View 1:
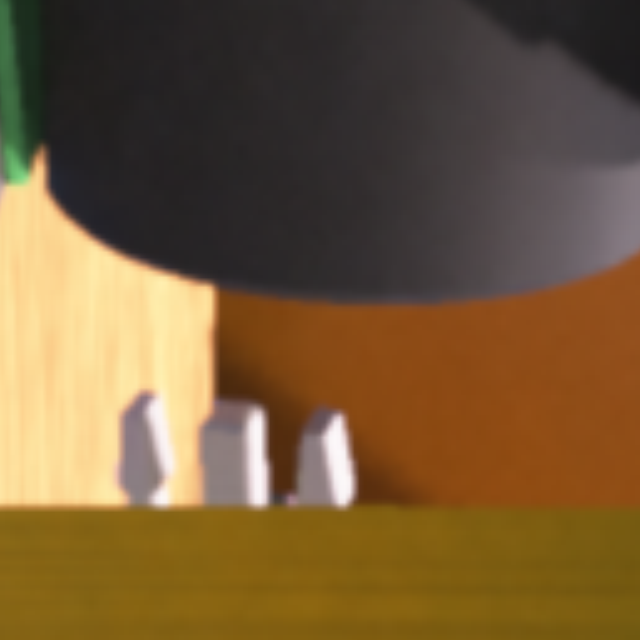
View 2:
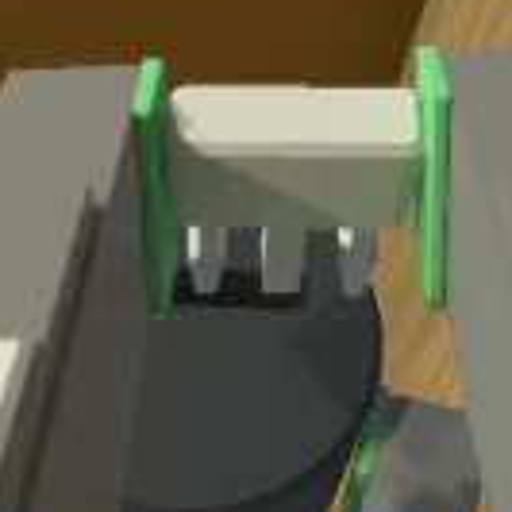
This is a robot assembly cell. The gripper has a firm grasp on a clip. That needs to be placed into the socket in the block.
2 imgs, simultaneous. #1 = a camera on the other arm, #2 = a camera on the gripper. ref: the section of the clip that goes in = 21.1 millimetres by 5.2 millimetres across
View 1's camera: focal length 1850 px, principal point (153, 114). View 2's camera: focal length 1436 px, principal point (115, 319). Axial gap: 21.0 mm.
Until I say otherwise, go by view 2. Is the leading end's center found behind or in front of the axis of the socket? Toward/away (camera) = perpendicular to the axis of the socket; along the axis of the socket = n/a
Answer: in front
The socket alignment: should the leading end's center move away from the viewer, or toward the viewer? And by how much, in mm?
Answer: away, 8.4 mm
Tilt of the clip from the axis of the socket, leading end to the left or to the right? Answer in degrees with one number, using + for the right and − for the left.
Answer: +3.4
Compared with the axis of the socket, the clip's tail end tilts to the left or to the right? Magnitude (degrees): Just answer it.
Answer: left, 3.4°
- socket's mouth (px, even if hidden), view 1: (311, 158)
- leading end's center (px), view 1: (229, 412)
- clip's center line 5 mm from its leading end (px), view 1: (232, 463)
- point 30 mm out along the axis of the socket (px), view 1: (306, 464)
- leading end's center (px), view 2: (279, 274)
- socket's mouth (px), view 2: (226, 288)
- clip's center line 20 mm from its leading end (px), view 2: (289, 181)
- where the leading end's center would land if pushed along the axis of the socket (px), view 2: (261, 353)
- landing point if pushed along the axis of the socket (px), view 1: (229, 186)
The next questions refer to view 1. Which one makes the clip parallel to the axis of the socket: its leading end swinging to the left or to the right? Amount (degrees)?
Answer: right, 3.3°
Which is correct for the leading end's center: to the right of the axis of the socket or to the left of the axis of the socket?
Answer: left
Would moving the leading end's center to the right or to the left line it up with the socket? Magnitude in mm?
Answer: right, 7.1 mm
